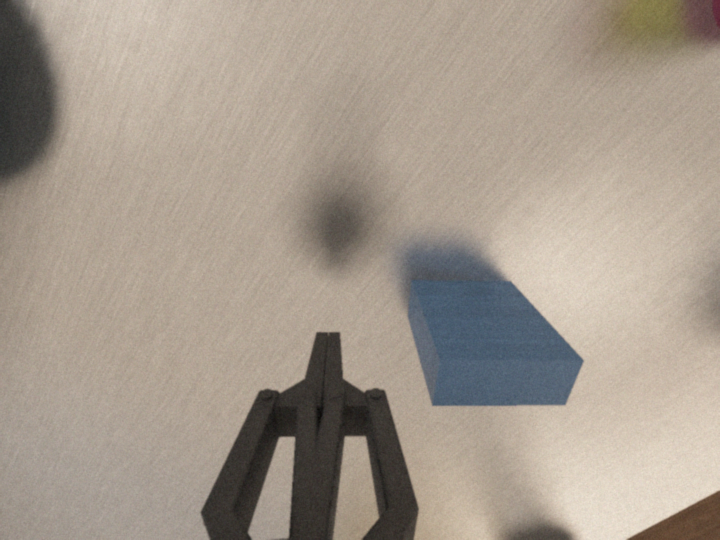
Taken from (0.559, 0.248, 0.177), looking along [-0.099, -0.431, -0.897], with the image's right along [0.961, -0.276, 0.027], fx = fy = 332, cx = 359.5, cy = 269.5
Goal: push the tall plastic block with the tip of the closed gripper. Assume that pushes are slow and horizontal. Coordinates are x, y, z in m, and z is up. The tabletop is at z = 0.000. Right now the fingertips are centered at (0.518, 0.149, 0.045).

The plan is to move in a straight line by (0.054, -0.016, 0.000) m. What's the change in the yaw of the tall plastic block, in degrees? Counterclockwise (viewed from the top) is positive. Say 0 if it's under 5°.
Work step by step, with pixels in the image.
The push goes from (328, 345) to (441, 345).
In the image, it goes mostly right.
The center of mass is at (477, 333). Projected to the push's height, it's at (484, 346).
The push's line passes through the center of mass.
Pushing right, through the center of mass, slides it with almost no turn.
Answer: 0

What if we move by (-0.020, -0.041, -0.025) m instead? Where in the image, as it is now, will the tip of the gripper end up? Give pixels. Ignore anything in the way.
(321, 377)

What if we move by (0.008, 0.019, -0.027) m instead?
(335, 283)

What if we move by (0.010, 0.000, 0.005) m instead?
(348, 347)

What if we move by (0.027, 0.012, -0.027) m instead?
(372, 285)

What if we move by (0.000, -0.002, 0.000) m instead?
(329, 347)

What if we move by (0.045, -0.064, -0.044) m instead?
(424, 359)

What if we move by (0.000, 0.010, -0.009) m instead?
(323, 319)
